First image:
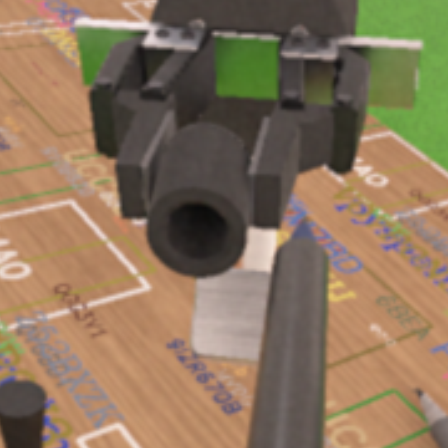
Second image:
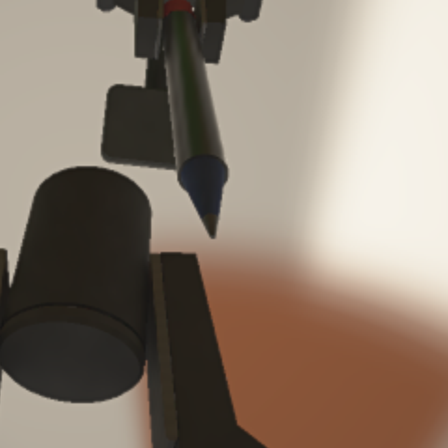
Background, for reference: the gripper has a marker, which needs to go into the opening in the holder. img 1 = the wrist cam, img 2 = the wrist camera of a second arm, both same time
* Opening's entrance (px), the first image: (196, 234)
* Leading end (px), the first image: (304, 219)
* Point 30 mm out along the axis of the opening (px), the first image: (185, 306)
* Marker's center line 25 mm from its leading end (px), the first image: (300, 269)
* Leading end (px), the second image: (213, 237)
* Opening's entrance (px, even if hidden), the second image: (91, 212)
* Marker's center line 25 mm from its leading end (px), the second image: (202, 169)
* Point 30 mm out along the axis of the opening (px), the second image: (104, 126)
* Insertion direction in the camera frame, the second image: [-0.12, 0.67, -0.74]
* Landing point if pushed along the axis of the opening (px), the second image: (213, 245)
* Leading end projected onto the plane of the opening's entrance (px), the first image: (304, 214)
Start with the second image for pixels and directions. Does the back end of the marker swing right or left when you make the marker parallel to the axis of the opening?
Right
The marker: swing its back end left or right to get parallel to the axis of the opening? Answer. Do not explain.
Right
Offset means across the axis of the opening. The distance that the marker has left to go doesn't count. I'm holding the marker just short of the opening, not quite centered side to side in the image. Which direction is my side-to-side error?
Rightward.
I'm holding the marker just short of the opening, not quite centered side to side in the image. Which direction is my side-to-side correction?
Leftward.
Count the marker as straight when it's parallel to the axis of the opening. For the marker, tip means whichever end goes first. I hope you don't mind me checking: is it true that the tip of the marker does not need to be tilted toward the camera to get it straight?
Yes
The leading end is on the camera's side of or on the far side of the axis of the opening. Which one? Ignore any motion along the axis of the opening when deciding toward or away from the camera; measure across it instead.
Far side
